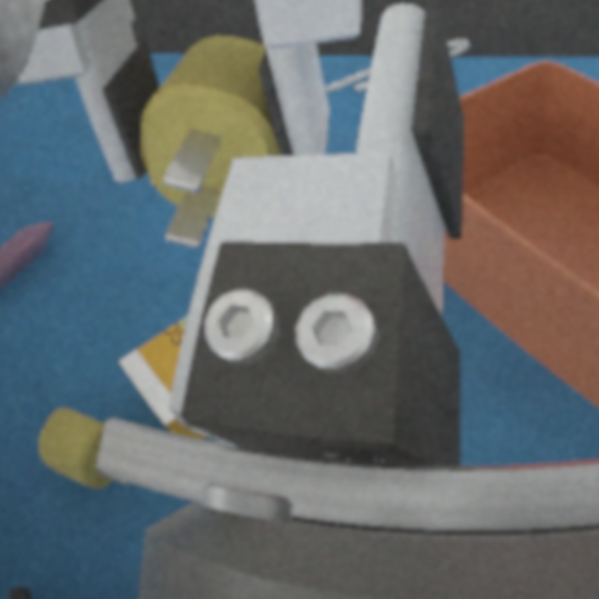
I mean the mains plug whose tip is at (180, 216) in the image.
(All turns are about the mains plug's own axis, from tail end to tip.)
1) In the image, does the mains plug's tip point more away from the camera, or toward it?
toward
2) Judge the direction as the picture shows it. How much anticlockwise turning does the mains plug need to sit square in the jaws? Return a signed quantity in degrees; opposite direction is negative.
20
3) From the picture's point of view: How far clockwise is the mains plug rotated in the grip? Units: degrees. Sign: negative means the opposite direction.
20
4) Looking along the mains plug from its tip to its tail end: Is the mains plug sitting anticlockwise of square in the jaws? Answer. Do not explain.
no
